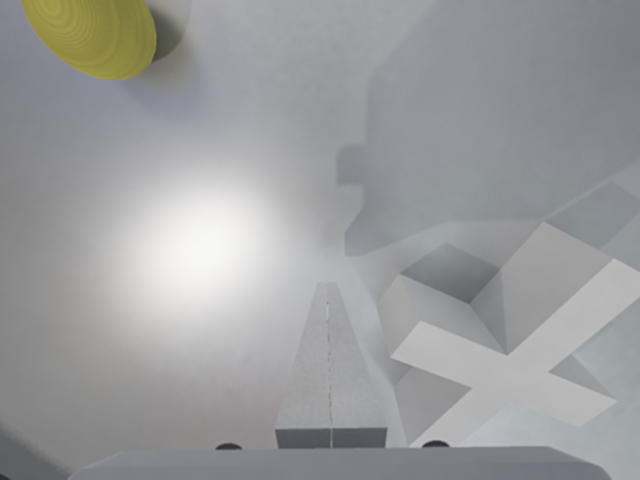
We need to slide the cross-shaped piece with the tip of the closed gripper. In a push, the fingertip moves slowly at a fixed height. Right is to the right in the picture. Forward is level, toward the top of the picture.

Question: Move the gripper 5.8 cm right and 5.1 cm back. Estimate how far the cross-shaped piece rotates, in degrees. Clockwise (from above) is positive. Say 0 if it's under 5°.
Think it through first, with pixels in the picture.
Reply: The push goes from (327, 293) to (438, 375).
In the picture, it goes mostly right.
The center of mass is at (488, 350). Projected to the push's height, it's at (494, 358).
The push's line passes below the center of mass.
Pushing right, below the center of mass, turns it counterclockwise.
Answer: -25
